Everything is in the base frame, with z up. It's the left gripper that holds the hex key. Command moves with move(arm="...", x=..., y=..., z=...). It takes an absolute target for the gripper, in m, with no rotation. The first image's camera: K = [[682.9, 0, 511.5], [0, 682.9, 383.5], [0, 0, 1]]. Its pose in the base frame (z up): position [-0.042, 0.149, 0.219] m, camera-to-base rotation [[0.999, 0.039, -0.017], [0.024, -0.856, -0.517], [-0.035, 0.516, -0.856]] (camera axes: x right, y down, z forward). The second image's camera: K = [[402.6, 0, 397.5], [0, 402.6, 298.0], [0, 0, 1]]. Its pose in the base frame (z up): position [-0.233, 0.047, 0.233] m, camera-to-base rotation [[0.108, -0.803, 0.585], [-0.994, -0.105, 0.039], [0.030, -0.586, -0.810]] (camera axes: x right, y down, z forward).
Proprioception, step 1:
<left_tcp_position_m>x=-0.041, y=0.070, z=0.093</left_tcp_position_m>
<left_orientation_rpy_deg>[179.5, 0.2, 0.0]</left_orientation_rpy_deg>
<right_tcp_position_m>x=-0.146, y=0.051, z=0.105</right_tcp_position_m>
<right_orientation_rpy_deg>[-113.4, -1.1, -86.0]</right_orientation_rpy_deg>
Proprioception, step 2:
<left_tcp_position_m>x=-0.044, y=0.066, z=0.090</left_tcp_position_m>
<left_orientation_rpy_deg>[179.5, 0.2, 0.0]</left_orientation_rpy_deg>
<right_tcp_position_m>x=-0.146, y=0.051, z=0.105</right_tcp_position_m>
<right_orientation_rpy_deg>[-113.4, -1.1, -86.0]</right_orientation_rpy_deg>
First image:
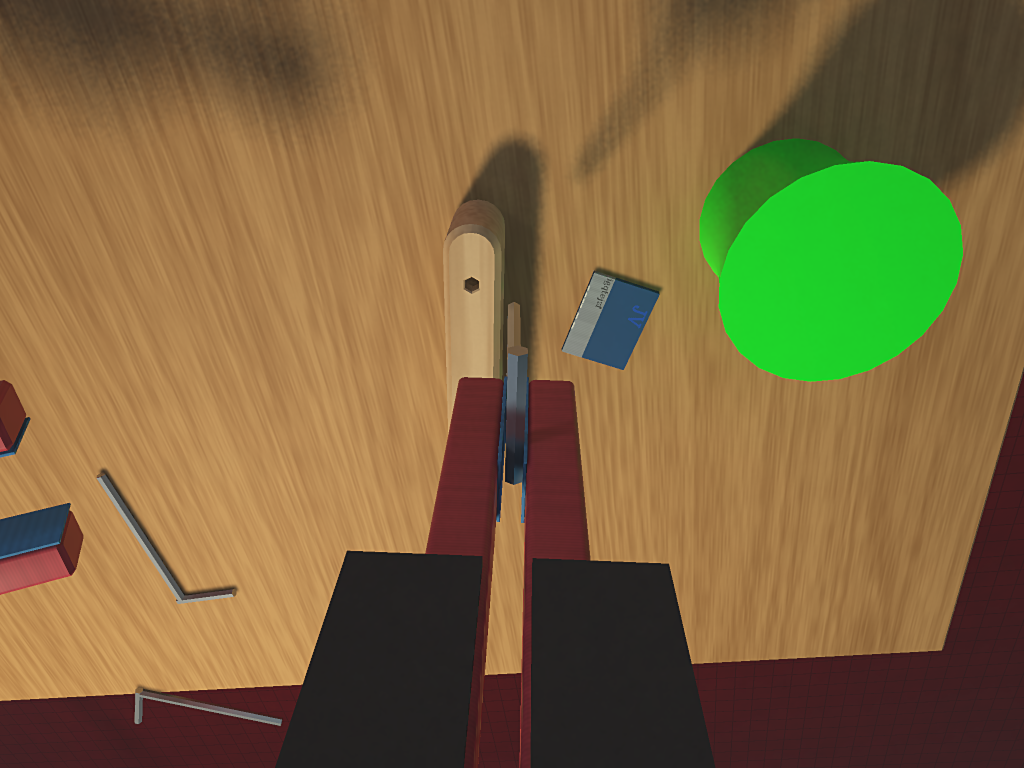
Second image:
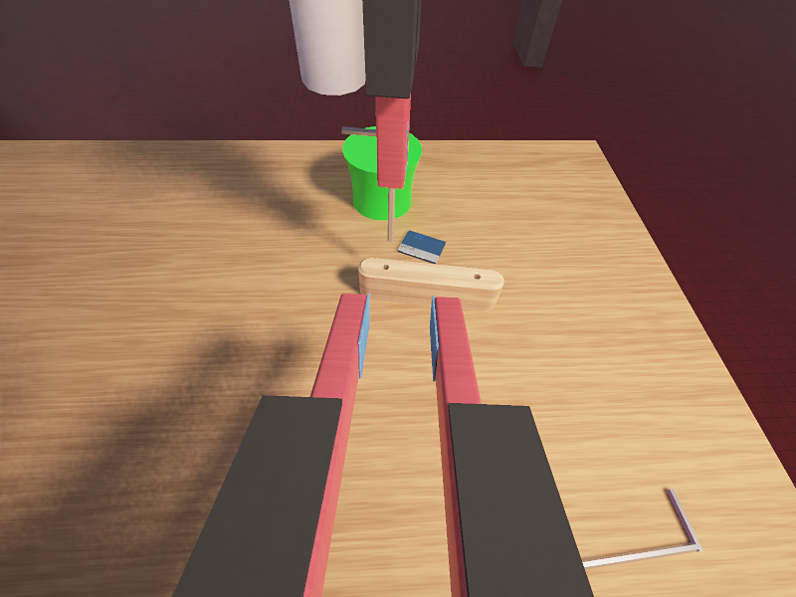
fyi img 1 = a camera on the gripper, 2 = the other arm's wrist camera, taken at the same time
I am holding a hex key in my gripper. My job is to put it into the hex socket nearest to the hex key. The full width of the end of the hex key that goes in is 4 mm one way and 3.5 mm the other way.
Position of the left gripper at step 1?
x=-0.041, y=0.070, z=0.093
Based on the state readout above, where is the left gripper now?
x=-0.044, y=0.066, z=0.090
